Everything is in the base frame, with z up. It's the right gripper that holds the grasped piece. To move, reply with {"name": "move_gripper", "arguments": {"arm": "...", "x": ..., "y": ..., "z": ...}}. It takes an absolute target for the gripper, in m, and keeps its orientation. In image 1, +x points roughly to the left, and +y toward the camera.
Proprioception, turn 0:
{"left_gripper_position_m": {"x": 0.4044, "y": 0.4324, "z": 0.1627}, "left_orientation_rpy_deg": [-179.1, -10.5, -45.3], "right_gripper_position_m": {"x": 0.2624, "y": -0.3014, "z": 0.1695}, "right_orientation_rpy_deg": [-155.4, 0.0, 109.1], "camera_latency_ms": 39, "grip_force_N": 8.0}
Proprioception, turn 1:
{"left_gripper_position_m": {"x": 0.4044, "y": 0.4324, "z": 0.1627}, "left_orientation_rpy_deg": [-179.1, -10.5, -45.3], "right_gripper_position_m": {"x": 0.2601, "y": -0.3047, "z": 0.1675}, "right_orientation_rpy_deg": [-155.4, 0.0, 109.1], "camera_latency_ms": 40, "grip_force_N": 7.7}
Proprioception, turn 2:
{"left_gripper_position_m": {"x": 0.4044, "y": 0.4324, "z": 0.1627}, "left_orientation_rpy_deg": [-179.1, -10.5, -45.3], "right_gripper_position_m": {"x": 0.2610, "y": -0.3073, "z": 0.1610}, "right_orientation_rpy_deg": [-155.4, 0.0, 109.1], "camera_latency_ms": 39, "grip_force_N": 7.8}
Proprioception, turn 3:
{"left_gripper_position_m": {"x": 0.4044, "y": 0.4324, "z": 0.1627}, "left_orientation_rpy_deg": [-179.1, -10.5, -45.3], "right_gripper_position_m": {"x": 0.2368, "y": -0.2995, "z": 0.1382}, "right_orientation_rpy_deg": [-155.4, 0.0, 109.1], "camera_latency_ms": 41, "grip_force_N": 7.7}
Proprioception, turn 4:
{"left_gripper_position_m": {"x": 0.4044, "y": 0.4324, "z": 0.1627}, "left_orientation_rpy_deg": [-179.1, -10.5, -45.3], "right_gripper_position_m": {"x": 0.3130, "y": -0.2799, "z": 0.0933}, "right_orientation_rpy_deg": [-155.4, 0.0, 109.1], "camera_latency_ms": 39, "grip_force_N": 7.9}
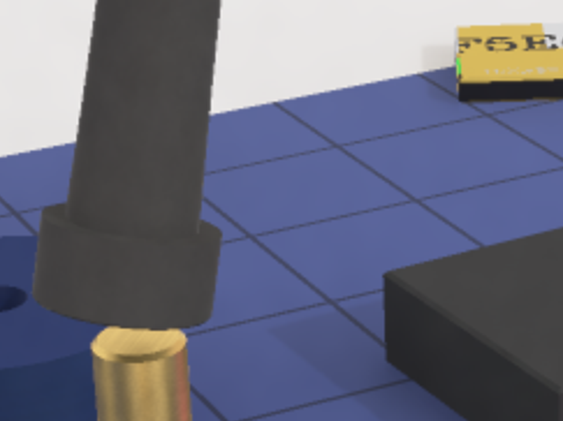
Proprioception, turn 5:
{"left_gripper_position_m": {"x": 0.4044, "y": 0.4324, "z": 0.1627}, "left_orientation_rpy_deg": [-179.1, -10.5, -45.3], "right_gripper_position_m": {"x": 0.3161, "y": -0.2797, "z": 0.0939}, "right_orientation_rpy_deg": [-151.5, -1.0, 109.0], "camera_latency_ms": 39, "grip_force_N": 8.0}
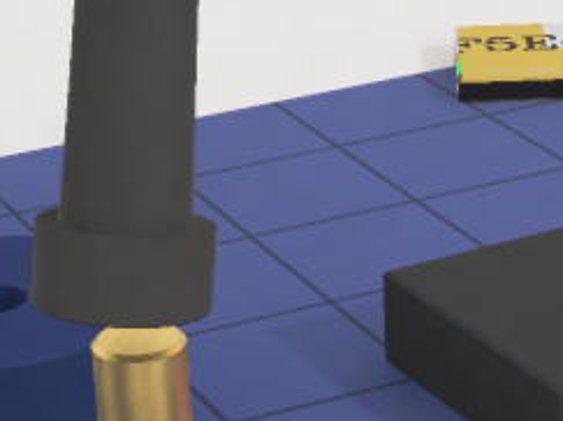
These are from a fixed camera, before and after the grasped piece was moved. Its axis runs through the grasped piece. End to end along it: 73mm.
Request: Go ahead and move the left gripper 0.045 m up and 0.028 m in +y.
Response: {"name": "move_gripper", "arguments": {"arm": "left", "x": 0.4044, "y": 0.4604, "z": 0.2077}}
